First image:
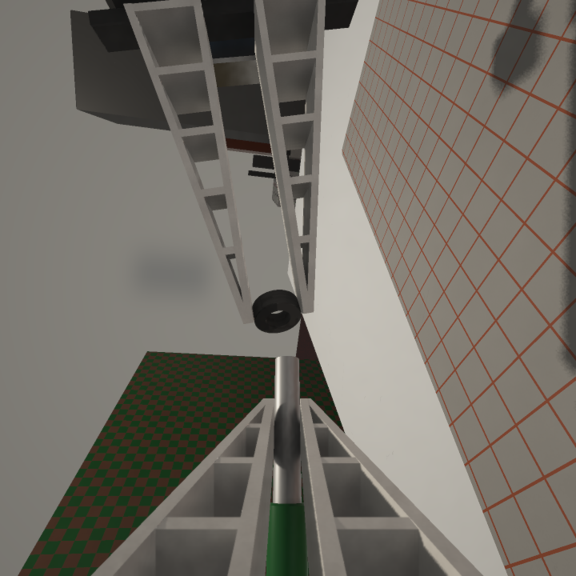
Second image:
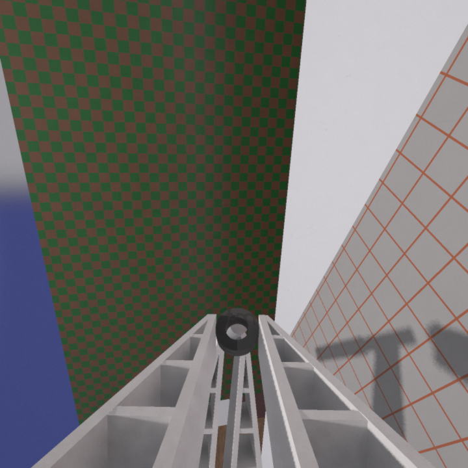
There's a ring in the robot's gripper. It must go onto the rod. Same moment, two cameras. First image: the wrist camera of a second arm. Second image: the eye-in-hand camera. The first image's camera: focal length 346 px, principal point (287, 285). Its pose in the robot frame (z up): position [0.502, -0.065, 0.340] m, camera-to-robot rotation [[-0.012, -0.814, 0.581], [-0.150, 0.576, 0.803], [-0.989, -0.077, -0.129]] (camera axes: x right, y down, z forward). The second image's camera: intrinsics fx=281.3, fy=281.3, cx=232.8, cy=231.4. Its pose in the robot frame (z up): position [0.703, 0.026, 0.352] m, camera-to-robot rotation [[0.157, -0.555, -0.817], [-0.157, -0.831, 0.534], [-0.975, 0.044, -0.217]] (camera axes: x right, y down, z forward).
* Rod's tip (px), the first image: (287, 359)
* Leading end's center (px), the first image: (278, 319)
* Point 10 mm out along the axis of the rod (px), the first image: (287, 336)
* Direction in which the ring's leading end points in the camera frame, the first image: [0.19, 0.71, -0.68]
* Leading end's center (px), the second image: (237, 334)
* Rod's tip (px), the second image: (239, 324)
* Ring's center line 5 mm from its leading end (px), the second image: (237, 330)
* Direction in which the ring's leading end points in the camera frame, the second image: [0.03, 0.67, 0.74]
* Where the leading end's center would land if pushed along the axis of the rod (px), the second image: (232, 339)
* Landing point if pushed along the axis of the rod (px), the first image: (277, 353)

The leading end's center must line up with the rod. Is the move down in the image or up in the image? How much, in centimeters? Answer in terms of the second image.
Up, 0.70 cm

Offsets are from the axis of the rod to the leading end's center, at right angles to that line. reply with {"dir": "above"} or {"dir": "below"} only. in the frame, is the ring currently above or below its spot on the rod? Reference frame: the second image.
{"dir": "below"}

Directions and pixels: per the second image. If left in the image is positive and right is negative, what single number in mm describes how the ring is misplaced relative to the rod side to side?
+3.6 mm

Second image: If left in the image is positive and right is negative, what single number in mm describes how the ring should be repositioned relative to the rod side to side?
-3.6 mm

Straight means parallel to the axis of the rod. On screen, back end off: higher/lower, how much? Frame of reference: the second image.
Higher, 14°

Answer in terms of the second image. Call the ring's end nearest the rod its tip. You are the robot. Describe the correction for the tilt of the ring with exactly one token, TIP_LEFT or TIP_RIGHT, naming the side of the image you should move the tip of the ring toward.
TIP_LEFT

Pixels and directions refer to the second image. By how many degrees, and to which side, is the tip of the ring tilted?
11° to the right

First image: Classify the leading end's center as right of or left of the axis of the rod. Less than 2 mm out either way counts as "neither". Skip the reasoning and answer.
Left

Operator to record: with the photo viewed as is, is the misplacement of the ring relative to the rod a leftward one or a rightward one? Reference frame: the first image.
Leftward
